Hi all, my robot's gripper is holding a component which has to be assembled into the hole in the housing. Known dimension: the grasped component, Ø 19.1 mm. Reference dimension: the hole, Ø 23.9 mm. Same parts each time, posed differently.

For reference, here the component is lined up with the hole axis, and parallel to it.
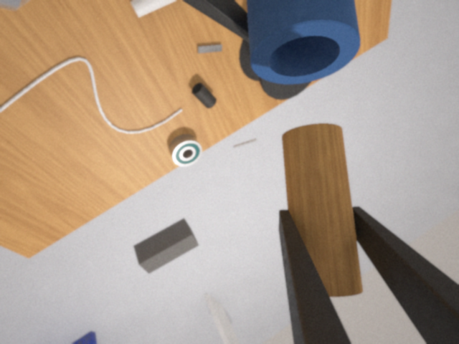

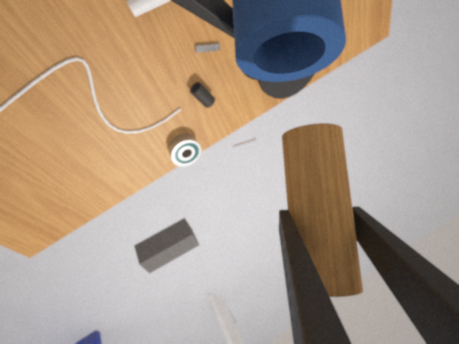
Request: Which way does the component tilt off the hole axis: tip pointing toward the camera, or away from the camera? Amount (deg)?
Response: 0°

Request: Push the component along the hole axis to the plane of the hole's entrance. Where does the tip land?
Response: (303,57)

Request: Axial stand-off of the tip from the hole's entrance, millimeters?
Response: 27.8 mm

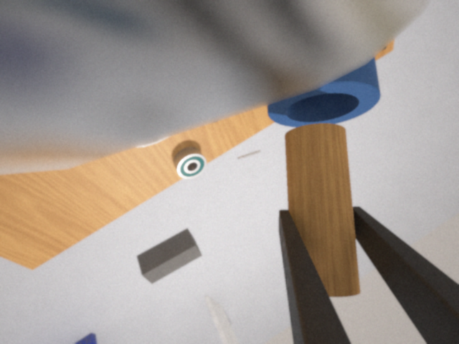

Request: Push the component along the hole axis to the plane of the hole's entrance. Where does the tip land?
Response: (311,106)

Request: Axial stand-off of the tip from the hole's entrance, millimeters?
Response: 9.6 mm

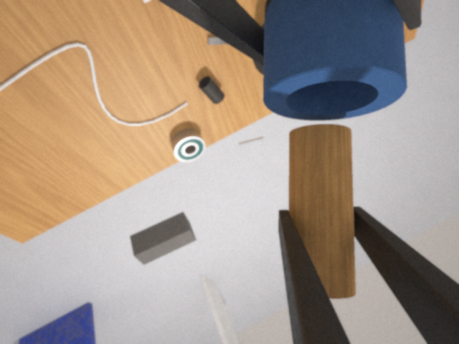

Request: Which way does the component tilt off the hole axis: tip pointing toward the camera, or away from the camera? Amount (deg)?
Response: 0°

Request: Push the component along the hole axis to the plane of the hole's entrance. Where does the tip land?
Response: (319,117)

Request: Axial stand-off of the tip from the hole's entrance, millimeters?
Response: 5.2 mm

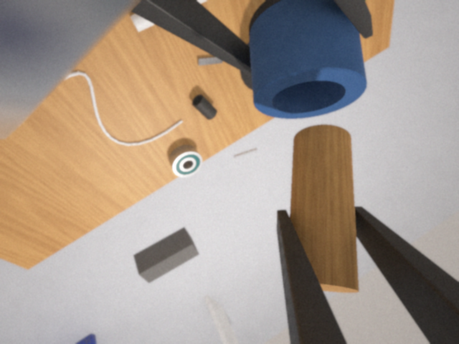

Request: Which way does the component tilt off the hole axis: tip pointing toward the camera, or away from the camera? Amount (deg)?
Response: Away, 16°

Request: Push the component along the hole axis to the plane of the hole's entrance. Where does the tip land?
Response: (317,105)

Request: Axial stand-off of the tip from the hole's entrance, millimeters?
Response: 13.0 mm

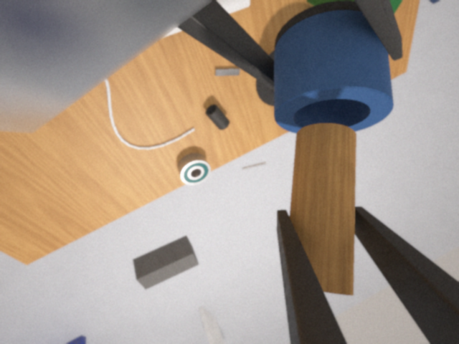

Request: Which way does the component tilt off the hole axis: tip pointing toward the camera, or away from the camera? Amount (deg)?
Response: Away, 4°

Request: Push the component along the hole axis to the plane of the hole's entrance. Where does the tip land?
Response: (324,120)

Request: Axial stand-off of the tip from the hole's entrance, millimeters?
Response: 5.8 mm

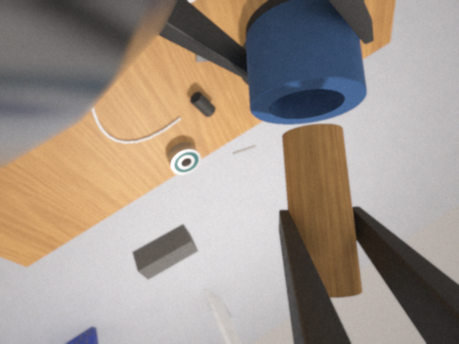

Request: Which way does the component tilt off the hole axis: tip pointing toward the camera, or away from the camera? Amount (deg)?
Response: 0°

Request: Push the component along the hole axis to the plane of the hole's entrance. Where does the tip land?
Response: (309,107)

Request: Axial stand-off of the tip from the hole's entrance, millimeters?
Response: 9.1 mm

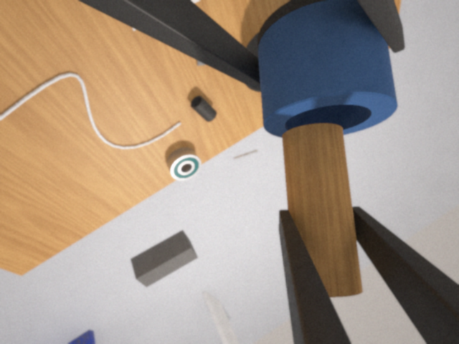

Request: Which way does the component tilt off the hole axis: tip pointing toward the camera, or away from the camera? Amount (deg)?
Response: Away, 1°

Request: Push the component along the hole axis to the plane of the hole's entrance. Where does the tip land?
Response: (311,133)

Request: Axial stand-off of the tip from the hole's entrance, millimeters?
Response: 0.3 mm
